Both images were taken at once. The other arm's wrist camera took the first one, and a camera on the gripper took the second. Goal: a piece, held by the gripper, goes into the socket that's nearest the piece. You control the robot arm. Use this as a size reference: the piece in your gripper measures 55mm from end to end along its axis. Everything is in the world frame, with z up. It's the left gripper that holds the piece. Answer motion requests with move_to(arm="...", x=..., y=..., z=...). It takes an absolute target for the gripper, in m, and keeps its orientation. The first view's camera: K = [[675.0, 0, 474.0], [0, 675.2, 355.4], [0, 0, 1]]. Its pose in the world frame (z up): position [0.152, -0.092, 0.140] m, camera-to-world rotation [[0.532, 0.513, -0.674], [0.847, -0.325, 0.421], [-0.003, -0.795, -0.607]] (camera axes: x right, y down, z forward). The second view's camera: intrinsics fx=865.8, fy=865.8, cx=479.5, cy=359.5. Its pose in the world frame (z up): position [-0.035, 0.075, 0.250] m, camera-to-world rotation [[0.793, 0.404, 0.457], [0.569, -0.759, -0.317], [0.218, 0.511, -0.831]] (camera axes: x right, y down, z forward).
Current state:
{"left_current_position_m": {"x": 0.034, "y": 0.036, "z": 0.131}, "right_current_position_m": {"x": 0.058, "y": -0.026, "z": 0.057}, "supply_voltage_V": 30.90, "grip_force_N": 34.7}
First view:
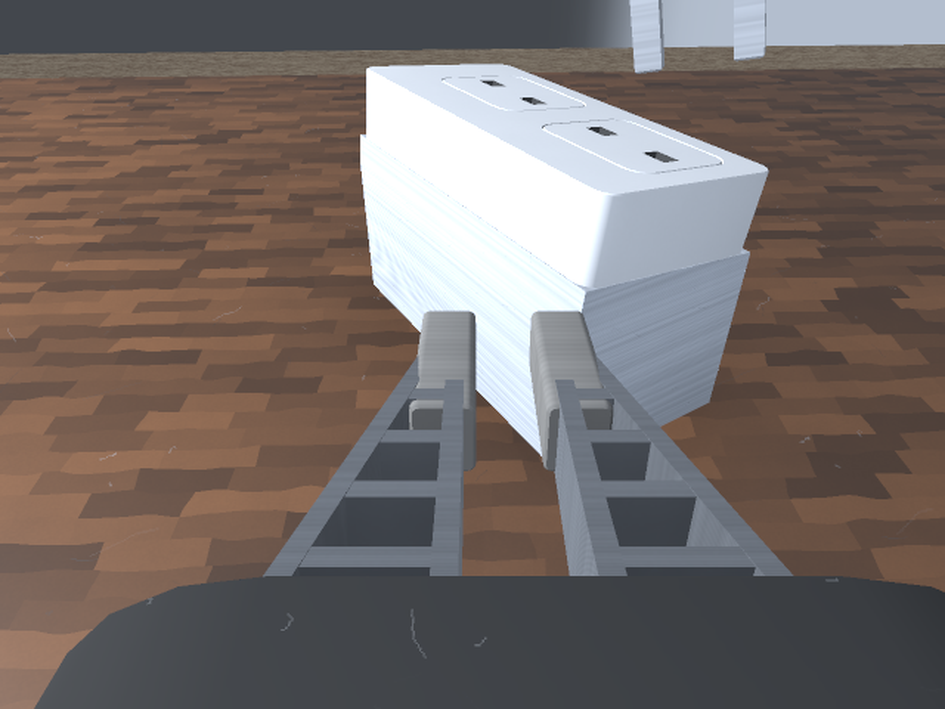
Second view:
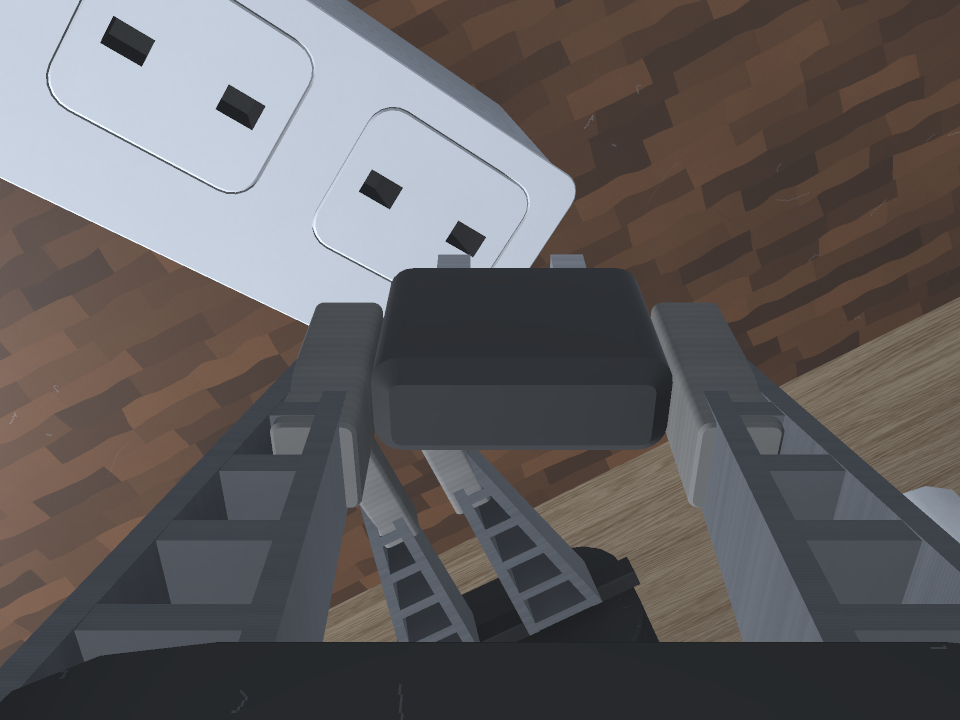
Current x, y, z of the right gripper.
{"x": 0.058, "y": -0.026, "z": 0.057}
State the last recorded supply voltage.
30.90 V
